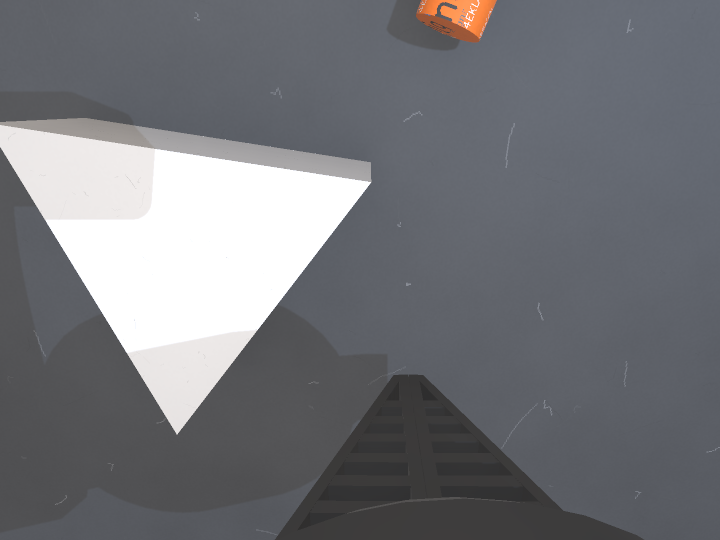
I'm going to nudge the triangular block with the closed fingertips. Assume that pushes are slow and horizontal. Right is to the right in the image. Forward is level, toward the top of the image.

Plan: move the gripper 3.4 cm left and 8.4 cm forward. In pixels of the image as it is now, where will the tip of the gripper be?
(273, 86)

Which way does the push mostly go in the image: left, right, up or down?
up

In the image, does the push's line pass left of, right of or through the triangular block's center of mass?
Right of it

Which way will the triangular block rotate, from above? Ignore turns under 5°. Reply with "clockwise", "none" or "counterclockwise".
counterclockwise

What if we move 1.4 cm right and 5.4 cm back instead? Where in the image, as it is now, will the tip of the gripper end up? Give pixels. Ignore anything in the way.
(443, 534)

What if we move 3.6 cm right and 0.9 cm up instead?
(543, 419)
